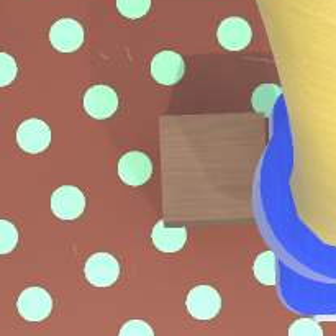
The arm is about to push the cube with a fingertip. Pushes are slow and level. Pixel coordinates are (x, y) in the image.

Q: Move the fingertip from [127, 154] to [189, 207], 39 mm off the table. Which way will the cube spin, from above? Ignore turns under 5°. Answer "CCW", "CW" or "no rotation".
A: CCW
